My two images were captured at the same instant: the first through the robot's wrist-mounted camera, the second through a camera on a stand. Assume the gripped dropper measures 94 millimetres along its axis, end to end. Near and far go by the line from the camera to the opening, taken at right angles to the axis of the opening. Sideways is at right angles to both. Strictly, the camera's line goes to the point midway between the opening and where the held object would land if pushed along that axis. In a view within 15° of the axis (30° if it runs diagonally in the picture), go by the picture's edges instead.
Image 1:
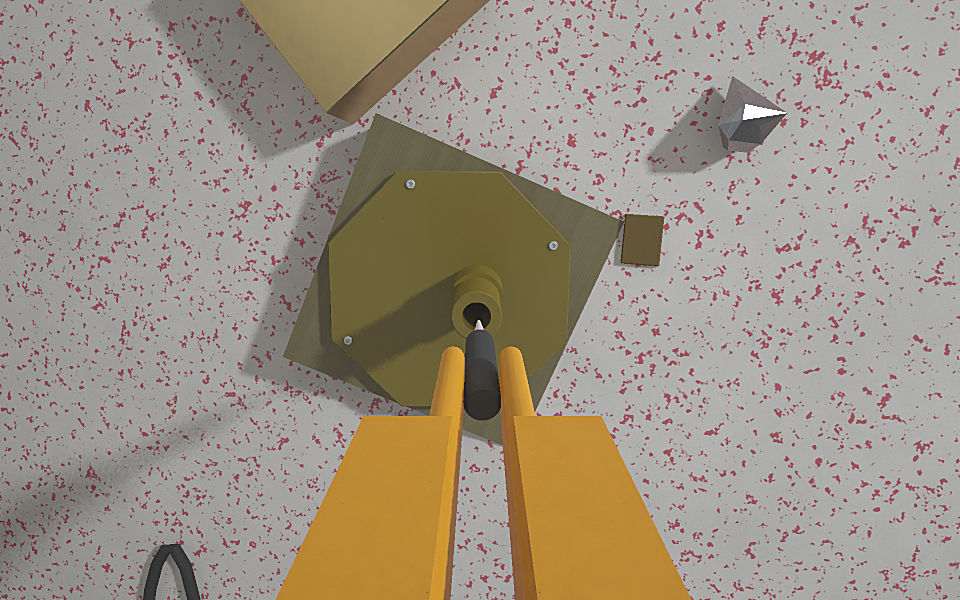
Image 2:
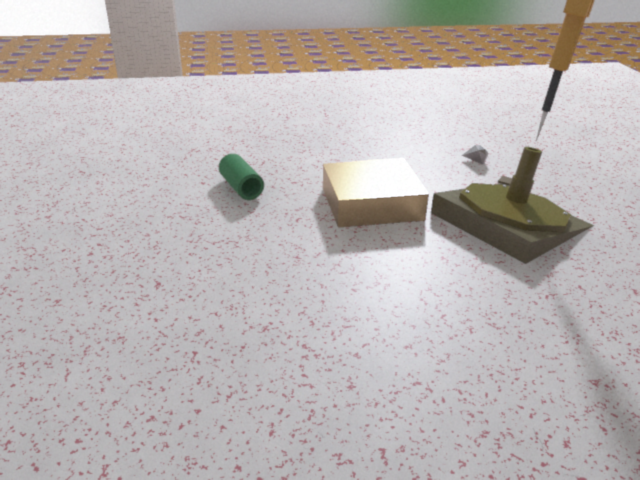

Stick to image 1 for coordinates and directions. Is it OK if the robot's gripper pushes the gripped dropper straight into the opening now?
Yes. It's lined up and straight, so slide it straight in.
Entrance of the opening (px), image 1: (476, 316)
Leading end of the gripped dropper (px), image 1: (478, 321)
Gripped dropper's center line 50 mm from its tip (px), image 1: (480, 356)
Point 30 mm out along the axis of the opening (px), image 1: (475, 335)
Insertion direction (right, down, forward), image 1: [0.00, -0.20, 0.98]
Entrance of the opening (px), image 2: (533, 149)
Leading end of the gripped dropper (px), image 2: (536, 141)
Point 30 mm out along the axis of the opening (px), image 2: (542, 122)
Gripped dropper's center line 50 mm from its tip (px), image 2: (550, 95)
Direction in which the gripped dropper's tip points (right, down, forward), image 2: [-0.16, 0.90, 0.40]
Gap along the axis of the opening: 8.9 mm
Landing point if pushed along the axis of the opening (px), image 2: (533, 149)
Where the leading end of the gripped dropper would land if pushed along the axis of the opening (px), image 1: (478, 316)
